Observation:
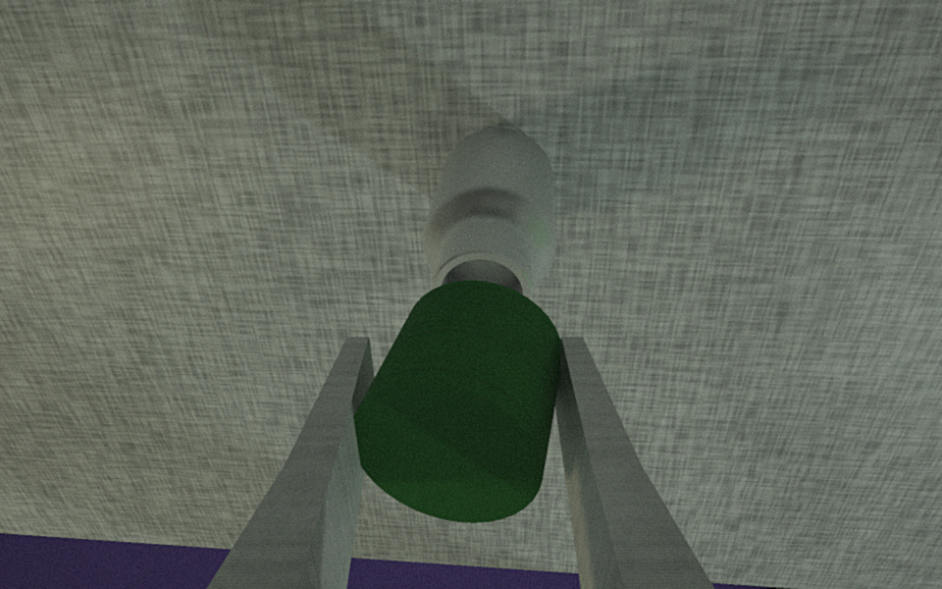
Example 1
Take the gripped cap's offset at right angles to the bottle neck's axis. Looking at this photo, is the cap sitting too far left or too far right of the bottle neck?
It's sitting too far right.
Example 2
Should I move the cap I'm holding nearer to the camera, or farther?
I should move it farther.
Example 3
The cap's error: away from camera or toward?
Toward the camera.
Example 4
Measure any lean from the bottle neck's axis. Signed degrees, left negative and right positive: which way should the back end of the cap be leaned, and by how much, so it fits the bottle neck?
+7.8°
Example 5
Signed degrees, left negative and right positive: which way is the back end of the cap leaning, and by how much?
-7.8°
